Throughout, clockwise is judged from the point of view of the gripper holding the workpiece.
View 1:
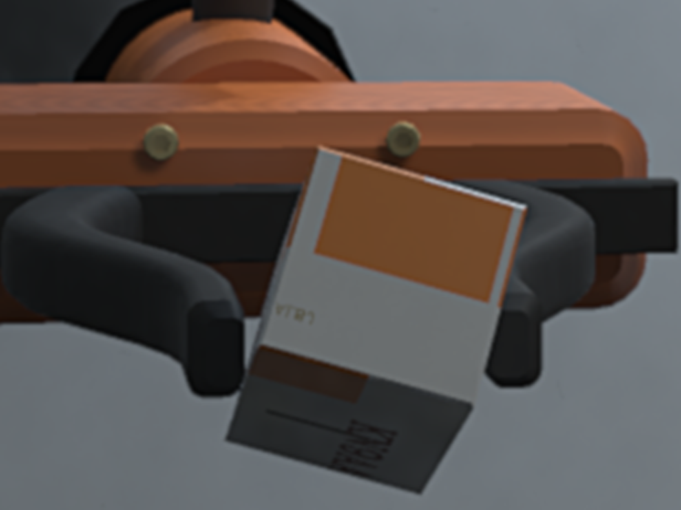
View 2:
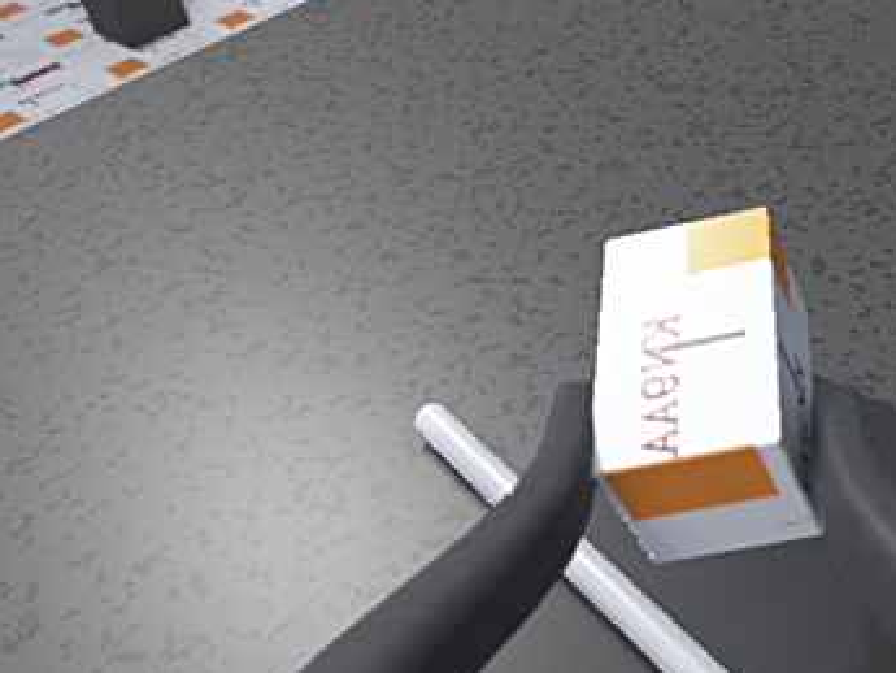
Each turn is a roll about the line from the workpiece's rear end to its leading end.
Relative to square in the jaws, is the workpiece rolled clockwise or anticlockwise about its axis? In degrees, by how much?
anticlockwise, 18°
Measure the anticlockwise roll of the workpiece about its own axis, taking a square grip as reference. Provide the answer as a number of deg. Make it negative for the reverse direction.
+18
